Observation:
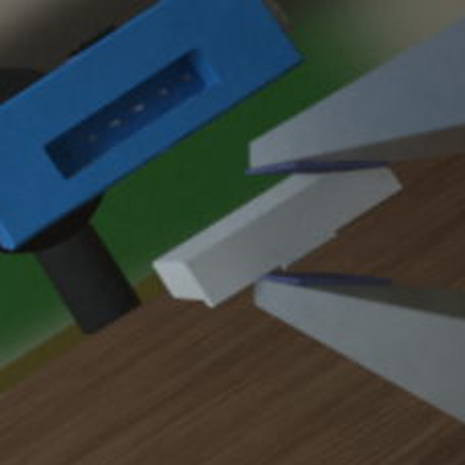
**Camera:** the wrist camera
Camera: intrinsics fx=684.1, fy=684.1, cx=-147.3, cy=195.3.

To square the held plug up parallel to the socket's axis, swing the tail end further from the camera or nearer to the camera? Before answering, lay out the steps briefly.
Leading end at (243, 230)
10 mm back along its center line: (272, 227)
If it were straight, that would be at (270, 231)
The difference has a component of 2.9 px further from the camera
At about 5.49 px/mm, that's 2.9 / 5.49 = 0.5 mm
Its tail end leans asin(0.5 / 10) = 3° that way, so its leading end points nearer to the camera
=> Nearer
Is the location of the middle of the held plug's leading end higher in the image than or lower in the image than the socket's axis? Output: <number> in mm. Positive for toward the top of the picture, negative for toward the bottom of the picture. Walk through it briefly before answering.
Leading end at (243, 230), socket at (131, 113)
Gap along the axis ≈ 6.1 mm
Pushed straight in, it lands at (229, 230)
Its miss has a component of 133.4 px toward the bottom of the picture
Scale that way ≈ 4.7 px/mm
Offset = 133.4 / 4.7 = 28.4 mm
=> -28.4
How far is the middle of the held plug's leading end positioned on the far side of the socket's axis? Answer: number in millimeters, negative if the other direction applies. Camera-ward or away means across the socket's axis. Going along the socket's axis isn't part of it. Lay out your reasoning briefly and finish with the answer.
Leading end at (243, 230), socket at (131, 113)
Gap along the axis ≈ 6.1 mm
Pushed straight in, it lands at (229, 230)
Its miss has a component of 70.8 px further from the camera
Scale that way ≈ 4.81 px/mm
Offset = 70.8 / 4.81 = 14.7 mm
=> 14.7
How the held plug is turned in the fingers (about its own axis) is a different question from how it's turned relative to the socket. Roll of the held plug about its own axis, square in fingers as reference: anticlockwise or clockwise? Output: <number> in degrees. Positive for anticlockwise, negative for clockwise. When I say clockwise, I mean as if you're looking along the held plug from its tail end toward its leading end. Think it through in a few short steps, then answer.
Across its leading end, its midline runs from (231, 212) to (255, 248)
Square in the fingers, that would run from (242, 209) to (245, 251)
So it's rolled about 31° anticlockwise
=> 31
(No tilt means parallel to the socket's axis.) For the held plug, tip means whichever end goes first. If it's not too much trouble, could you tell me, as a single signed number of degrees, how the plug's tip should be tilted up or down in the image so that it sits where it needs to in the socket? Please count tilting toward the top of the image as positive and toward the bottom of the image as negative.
+3°
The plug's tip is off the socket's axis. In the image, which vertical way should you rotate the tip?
Up
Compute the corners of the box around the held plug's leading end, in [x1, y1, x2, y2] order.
[151, 163, 335, 299]
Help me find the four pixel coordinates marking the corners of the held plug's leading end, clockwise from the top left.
(151, 263), (311, 163), (335, 198), (174, 299)
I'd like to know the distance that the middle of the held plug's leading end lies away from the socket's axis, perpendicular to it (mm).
32.0
